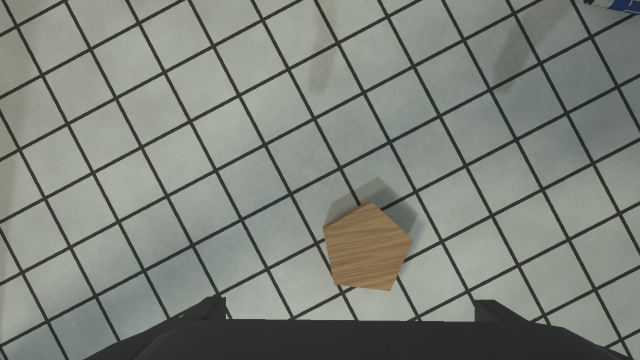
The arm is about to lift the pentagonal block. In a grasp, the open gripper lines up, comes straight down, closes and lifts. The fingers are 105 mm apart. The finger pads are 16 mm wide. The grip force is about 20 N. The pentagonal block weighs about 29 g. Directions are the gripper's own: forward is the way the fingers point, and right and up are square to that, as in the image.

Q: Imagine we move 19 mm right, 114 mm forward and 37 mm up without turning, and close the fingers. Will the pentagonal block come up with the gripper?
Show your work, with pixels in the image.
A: Open fingertips: (293, 207) and (438, 208)
Their height above the table: 9 mm
Way in: clear.
The fingers overlap it by 10 mm from their tips.
They meet a corner or a slope.
That's too steep for friction to hold.
Answer: No

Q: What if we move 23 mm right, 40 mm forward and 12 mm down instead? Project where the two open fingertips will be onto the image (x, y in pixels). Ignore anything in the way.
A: (289, 310) and (488, 312)

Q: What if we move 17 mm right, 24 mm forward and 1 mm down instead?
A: (274, 300) and (489, 302)

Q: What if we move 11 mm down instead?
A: (226, 340) and (474, 343)
